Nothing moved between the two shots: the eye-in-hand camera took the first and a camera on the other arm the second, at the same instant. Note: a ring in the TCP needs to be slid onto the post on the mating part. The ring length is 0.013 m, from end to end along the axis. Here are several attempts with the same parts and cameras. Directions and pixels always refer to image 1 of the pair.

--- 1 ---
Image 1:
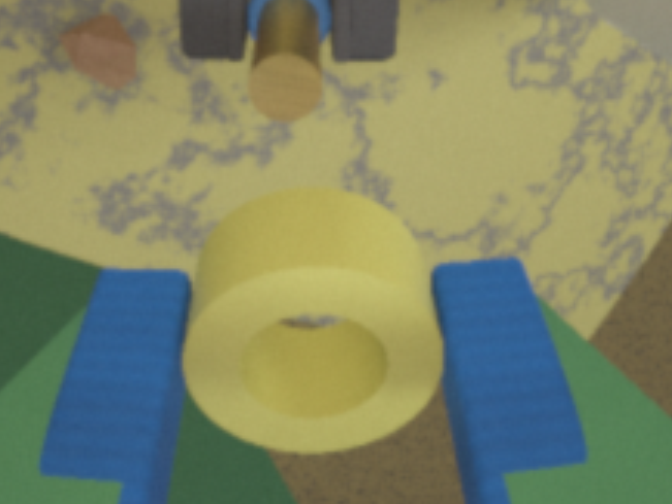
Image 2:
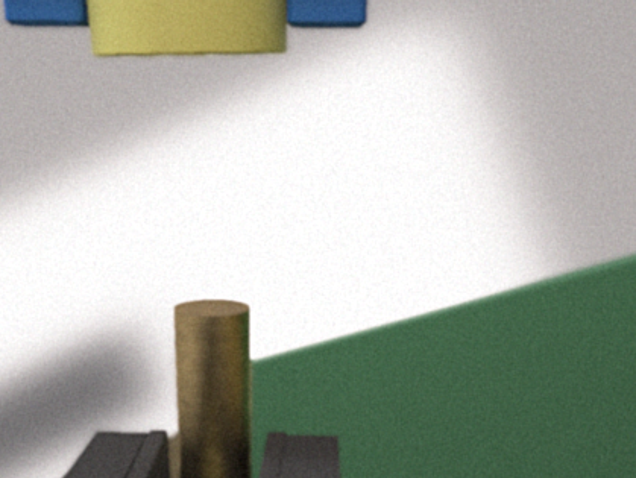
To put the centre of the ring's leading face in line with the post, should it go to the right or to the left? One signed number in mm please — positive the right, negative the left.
-3

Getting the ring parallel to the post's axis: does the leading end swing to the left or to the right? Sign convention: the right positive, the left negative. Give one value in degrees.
1.1

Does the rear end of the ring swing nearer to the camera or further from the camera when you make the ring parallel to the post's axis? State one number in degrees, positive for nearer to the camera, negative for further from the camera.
-0.2

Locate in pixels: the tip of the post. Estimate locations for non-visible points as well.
(285, 88)

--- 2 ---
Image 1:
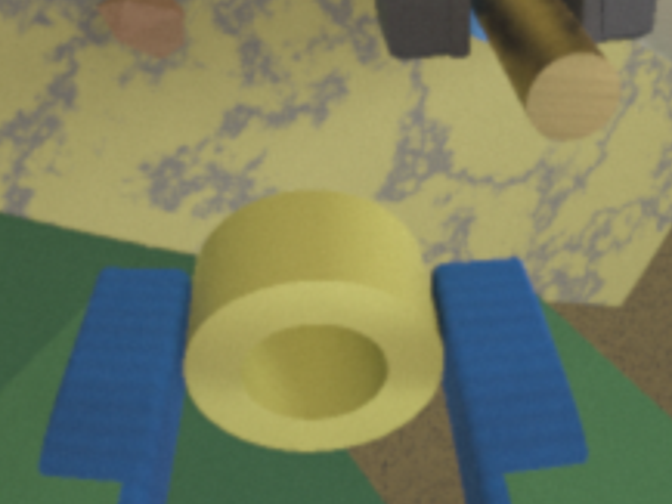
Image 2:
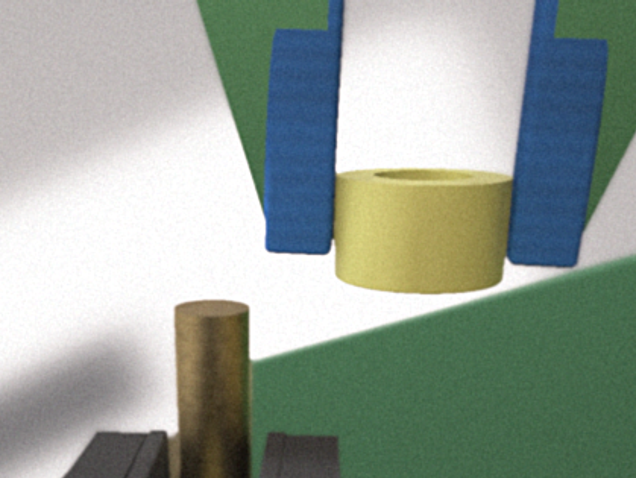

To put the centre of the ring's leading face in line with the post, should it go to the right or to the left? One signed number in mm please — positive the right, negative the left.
28

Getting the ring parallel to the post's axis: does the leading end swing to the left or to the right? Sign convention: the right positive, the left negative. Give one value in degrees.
0.0

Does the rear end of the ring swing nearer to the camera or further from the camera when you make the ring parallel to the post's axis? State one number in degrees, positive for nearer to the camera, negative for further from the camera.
0.0

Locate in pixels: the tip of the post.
(574, 98)

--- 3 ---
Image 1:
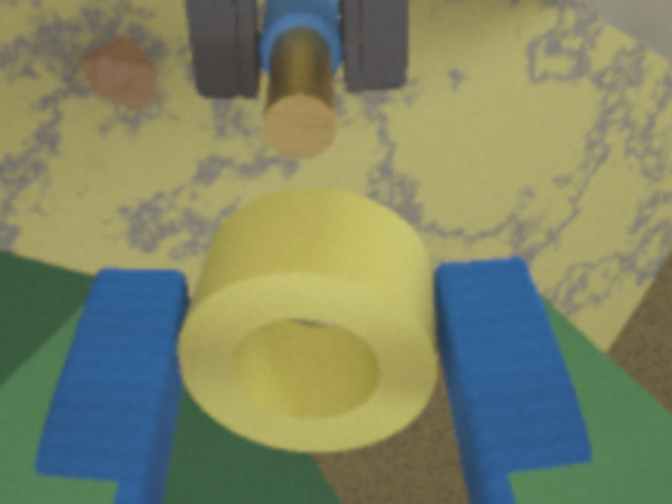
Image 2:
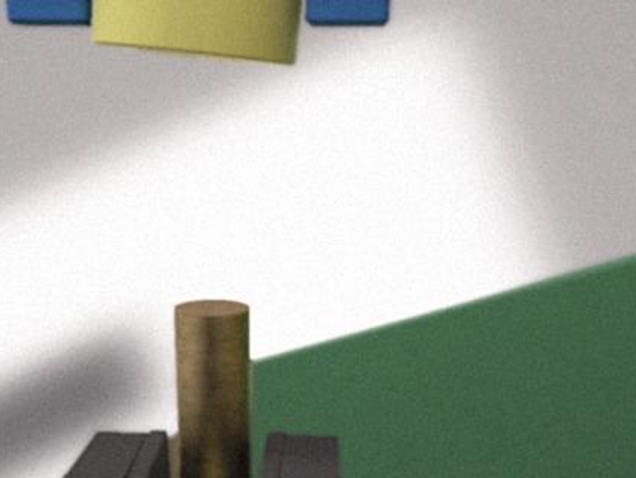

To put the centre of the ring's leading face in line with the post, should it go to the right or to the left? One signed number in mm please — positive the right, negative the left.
-2

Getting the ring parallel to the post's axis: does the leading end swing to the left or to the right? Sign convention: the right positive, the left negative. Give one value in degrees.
-5.3

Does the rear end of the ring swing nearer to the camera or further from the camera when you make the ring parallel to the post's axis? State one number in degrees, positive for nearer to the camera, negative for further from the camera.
1.8

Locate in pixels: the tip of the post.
(299, 128)

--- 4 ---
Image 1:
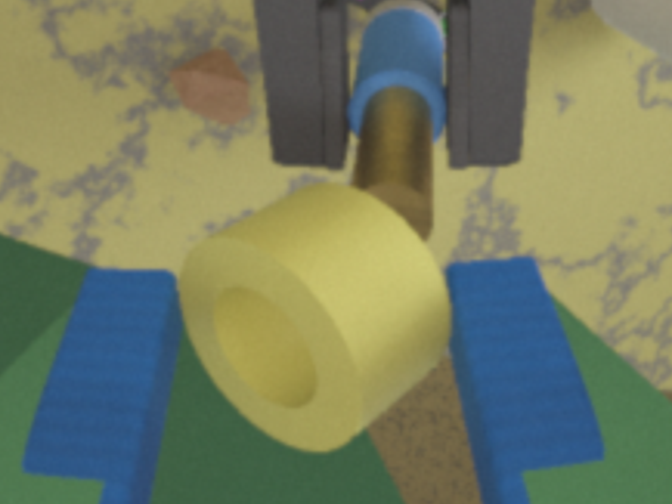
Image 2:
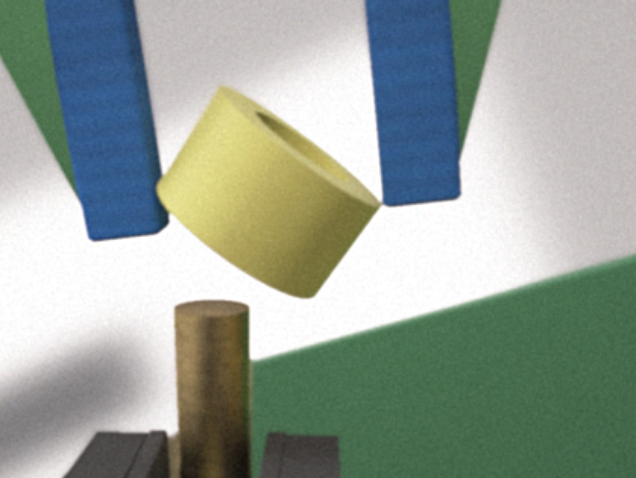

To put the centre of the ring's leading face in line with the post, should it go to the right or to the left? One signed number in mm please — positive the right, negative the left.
2

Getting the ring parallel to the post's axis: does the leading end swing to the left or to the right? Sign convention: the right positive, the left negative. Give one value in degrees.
-34.7

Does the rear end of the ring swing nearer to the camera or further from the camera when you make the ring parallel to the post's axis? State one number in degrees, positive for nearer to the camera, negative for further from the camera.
1.9

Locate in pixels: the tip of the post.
(389, 221)

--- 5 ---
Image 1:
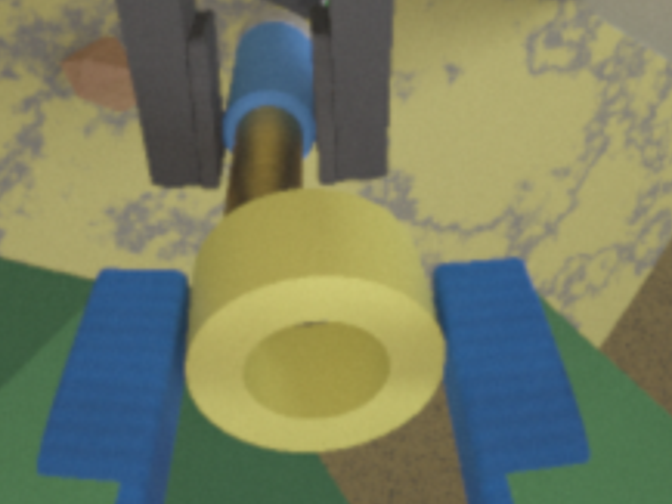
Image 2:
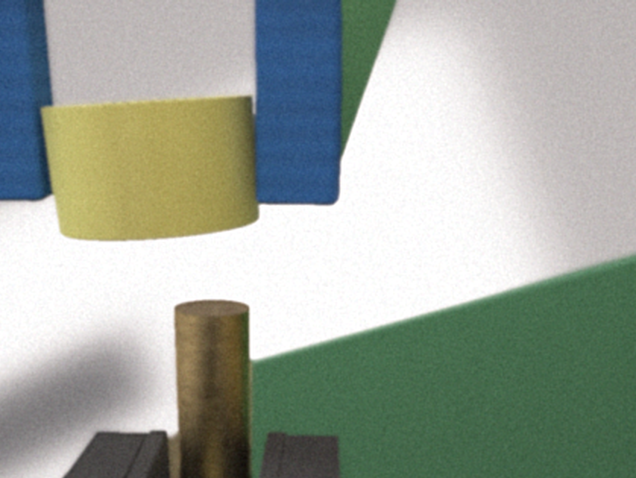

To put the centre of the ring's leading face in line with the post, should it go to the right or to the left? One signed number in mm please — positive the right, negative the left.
-5

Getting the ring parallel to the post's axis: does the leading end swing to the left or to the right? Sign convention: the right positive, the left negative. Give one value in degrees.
3.7

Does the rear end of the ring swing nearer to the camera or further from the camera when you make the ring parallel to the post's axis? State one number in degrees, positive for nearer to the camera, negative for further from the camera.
0.4

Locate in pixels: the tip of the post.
(260, 244)
